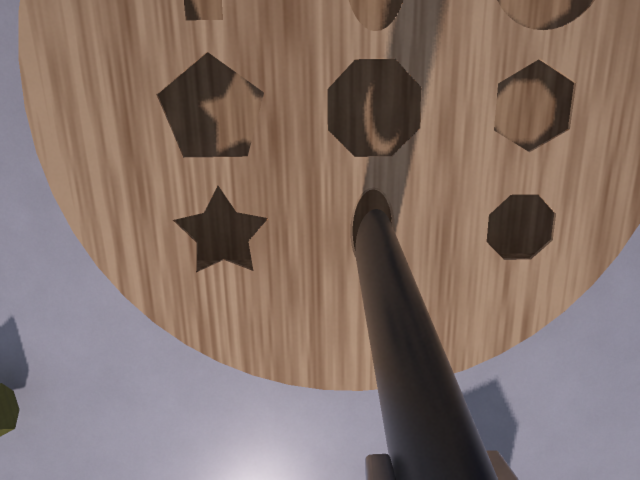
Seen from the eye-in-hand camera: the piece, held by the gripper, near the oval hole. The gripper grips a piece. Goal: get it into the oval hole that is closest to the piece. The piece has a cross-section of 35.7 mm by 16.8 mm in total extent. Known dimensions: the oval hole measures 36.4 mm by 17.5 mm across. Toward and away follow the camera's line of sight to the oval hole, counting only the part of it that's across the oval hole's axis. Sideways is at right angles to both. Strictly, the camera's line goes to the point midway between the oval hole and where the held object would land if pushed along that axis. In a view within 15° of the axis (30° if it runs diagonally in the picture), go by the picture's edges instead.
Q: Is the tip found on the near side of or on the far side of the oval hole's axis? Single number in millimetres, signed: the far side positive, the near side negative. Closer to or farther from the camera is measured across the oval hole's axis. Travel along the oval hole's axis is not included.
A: 5.5

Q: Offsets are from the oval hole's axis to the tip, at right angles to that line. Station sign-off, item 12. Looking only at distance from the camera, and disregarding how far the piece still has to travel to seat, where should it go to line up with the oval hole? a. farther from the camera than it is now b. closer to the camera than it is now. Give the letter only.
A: b

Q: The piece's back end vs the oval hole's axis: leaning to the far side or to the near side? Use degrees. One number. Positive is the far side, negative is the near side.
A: 3
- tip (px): (375, 249)
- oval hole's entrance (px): (372, 230)

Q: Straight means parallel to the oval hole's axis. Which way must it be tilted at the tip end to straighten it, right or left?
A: left

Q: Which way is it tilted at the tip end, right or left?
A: right
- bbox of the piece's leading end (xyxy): [355, 209, 394, 286]
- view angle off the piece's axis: 22°
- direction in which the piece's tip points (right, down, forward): [-0.01, -0.36, 0.93]

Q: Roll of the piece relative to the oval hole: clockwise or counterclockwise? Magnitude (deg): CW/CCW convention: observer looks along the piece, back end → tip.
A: 0°
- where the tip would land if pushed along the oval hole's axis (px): (372, 243)
